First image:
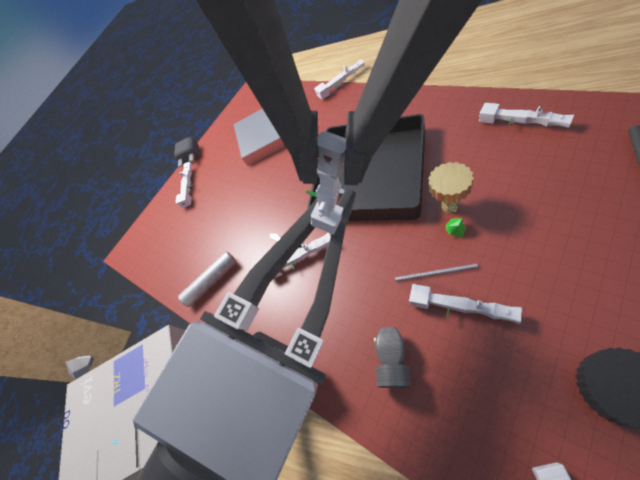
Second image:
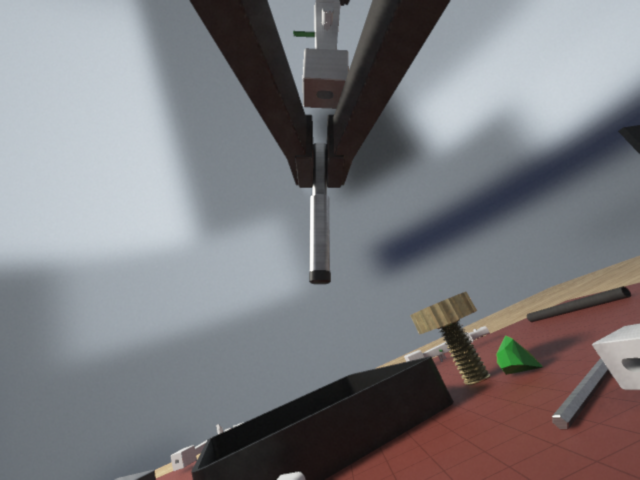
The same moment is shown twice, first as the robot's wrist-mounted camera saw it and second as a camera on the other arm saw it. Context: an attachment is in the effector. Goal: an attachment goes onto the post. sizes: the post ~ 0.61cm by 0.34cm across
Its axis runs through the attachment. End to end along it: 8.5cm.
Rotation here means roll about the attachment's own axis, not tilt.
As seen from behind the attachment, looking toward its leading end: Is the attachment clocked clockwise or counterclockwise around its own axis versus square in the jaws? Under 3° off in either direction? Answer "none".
clockwise
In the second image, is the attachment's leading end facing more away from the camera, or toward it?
toward
